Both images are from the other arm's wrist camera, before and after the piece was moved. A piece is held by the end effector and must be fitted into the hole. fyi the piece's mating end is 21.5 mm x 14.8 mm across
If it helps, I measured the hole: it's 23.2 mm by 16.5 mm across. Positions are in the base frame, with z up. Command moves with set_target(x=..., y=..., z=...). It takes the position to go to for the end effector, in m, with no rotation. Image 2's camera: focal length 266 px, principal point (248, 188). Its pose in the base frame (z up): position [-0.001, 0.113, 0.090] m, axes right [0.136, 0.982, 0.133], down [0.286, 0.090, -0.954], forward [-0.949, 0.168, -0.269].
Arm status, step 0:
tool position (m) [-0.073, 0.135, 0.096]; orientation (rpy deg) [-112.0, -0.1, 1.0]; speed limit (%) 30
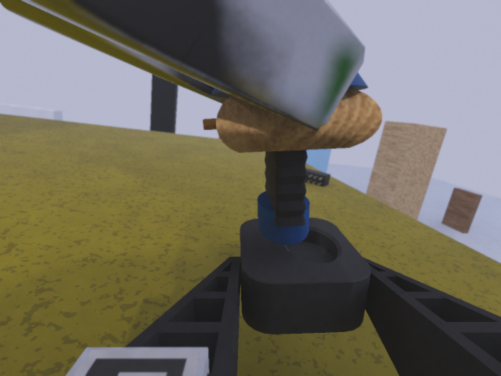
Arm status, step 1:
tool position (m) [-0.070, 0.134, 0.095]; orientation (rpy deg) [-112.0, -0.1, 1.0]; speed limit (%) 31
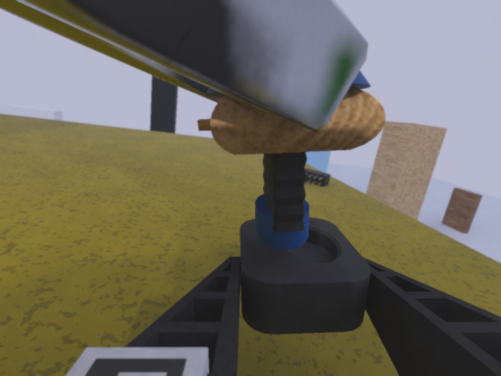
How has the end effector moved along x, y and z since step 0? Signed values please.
[0.003, -0.001, -0.001]
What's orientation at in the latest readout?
[-112.0, -0.1, 1.0]
